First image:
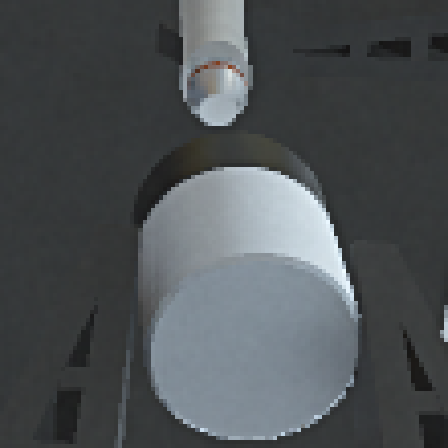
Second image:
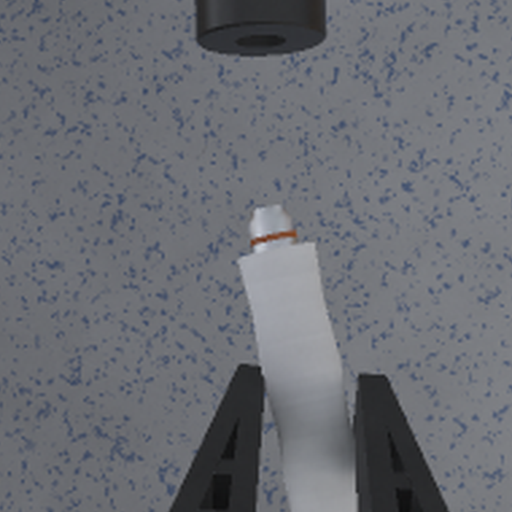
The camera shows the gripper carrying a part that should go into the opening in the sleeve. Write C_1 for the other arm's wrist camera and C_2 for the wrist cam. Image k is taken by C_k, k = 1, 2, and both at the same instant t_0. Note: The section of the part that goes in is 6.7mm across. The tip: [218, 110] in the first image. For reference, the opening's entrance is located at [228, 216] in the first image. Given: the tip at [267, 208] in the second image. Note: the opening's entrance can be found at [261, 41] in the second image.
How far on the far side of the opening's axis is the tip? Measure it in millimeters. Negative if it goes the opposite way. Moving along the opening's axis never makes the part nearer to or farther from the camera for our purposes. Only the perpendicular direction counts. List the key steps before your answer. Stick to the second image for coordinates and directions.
The second image: tip at [267, 208], opening at [261, 41]
The first image: tip at [218, 110], opening at [228, 216]
Let g be the gap along the axis, d the offset away from the second image's camera, and s the offset to the right in the second image
s ≈ 0.1 mm
In the second image it looks 23.6 mm out along the axis: 0.97 g + 0.25 d = 23.6
In the first image it looks 1.2 mm across the axis (right is positive): -0.97 d + 0.24 s = 1.2
Solving: g = 24.6 mm, d = -1.2 mm
=> -1.2
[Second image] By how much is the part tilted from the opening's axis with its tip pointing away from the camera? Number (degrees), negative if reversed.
2
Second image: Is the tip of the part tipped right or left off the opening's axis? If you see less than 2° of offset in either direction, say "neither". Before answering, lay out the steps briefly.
Tip at [267, 208]
30 mm back along its center line: [312, 418]
If it were straight, that would be at [274, 422]
The difference has a component of 38.0 px right
At about 7.2 px/mm, that's 38.0 / 7.2 = 5.3 mm
Its tail end leans asin(5.3 / 30) = 10° that way, so its tip points left
=> Left
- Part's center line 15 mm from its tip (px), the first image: [213, 39]
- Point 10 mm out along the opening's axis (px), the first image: [219, 170]
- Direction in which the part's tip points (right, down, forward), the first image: [0.01, 0.54, -0.84]
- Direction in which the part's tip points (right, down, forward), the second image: [-0.20, -0.97, 0.14]
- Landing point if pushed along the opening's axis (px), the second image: [261, 39]
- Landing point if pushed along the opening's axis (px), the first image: [240, 216]
